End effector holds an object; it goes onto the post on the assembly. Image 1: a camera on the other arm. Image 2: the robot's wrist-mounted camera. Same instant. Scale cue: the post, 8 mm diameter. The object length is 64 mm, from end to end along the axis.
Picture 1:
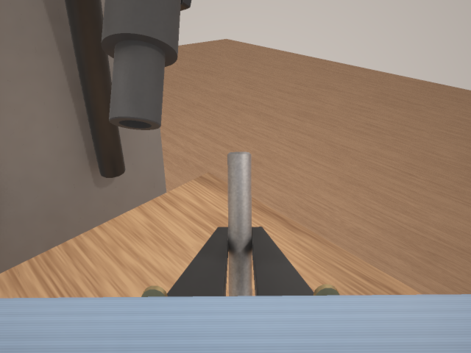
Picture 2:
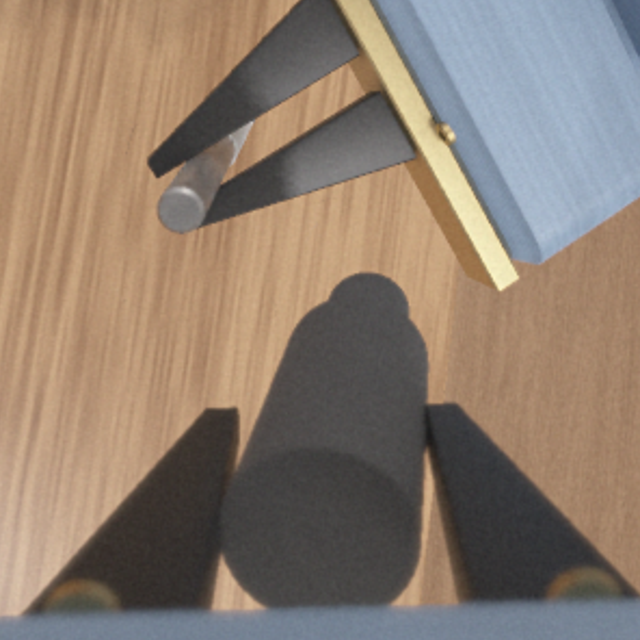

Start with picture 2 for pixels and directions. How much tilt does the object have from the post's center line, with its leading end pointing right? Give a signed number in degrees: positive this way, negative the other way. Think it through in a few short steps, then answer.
Leading end at [368, 310]
50 mm back along its center line: [334, 466]
If it were straight, that would be at [387, 460]
The difference has a component of 50.0 px left
At about 8.63 px/mm, that's 50.0 / 8.63 = 5.8 mm
Its tail end leans asin(5.8 / 50) = 7° that way, so its leading end points right
So: 7
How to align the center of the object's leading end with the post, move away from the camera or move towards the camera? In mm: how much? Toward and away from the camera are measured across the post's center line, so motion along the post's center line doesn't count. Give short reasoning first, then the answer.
Picture 2: leading end at [368, 310], post at [179, 211]
Picture 1: leading end at [135, 124], post at [239, 152]
Let g be the gap along the axis, d the offset away from picture 2's camera, and s the offset to the right in picture 2
s ≈ 33.6 mm
In picture 2 it looks -1.9 mm out along the axis: 0.28 g + 0.89 d - 0.36 s = -1.9
In picture 1 it looks 8.0 mm out along the axis: 1.0 g - 0.03 d + 0.04 s = 8.0
Solving: g = 6.9 mm, d = 9.3 mm
So: 9.3 mm towards
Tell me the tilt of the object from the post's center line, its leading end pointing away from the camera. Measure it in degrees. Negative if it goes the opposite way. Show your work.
Leading end at [368, 310]
50 mm back along its center line: [334, 466]
If it were straight, that would be at [387, 460]
The difference has a component of 16.3 px away from the camera
At about 7.87 px/mm, that's 16.3 / 7.87 = 2.1 mm
Its tail end leans asin(2.1 / 50) = 2° that way, so its leading end points towards the camera
So: -2
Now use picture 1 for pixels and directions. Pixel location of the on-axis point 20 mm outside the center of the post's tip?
[238, 93]
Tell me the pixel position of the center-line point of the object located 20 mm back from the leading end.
[140, 55]
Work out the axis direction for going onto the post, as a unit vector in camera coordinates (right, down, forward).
[0.01, 1.00, 0.01]
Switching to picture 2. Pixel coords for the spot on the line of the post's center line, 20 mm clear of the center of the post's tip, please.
[159, 244]
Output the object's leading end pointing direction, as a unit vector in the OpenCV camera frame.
[0.09, -0.30, 0.95]
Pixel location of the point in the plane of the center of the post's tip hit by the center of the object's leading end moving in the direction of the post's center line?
[366, 297]
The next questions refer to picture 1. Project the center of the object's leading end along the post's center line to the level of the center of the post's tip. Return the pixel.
[135, 149]
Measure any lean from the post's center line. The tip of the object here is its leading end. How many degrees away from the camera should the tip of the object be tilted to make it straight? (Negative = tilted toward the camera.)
6°
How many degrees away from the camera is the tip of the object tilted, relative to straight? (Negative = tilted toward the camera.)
-6°
